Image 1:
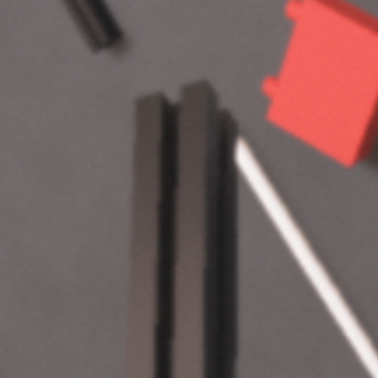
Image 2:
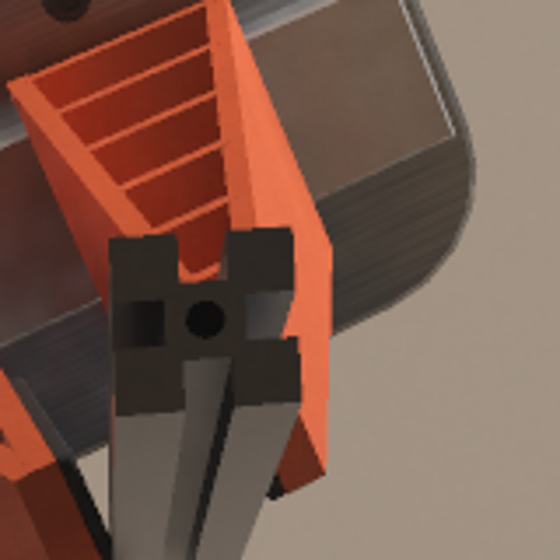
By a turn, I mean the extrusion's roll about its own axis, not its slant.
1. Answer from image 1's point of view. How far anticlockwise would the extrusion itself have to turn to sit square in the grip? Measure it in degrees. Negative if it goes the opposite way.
-22.3
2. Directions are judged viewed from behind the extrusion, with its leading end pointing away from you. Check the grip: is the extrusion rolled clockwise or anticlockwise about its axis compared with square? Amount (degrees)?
anticlockwise, 22.3°
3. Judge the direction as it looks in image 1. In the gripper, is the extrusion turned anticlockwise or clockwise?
anticlockwise
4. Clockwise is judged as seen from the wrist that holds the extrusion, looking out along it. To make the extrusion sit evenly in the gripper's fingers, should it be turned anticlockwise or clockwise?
clockwise
